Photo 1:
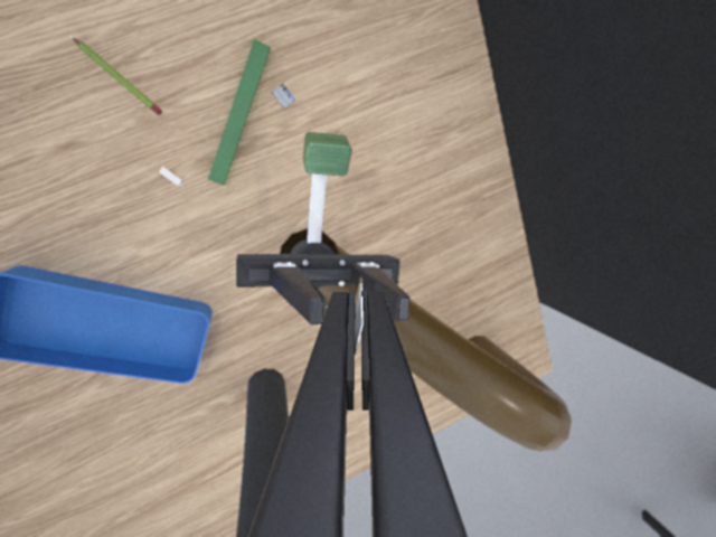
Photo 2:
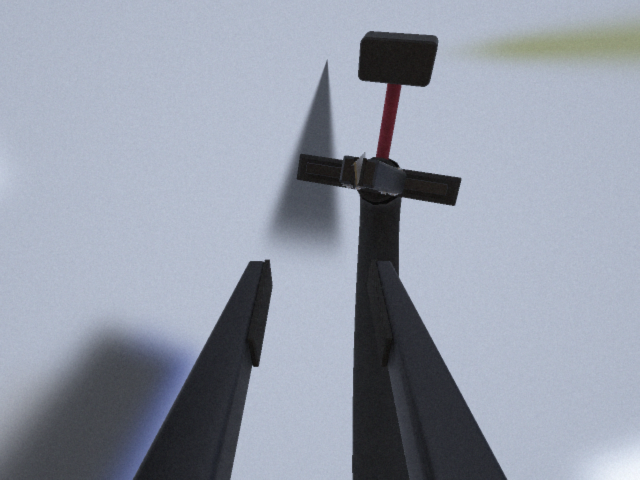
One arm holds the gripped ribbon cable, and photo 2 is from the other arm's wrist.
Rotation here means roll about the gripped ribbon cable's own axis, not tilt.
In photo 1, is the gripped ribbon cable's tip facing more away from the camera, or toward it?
away

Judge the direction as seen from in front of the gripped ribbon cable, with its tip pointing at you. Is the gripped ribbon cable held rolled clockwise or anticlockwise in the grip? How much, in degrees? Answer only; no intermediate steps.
anticlockwise, 12.5°
